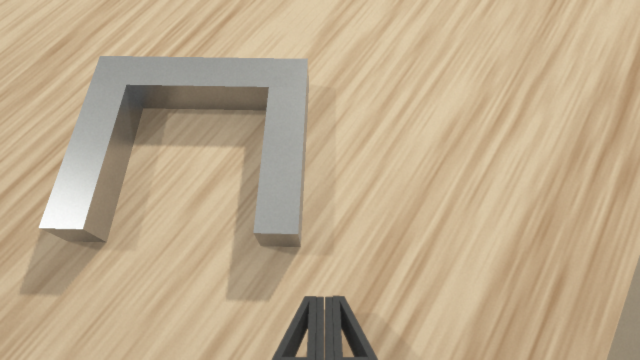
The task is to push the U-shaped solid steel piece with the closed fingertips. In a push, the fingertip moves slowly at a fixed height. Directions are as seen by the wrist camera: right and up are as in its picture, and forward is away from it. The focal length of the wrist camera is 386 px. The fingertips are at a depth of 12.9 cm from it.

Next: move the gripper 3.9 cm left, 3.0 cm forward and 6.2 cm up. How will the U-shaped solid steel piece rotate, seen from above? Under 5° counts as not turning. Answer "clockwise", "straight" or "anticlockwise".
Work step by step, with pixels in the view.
The push goes from (324, 307) to (228, 133).
In the view, it goes mostly up.
The center of mass is at (197, 127). Projected to the push's height, it's at (194, 121).
The push's line passes right of the center of mass.
Pushing up, right of the center of mass, turns it counterclockwise.
Answer: anticlockwise
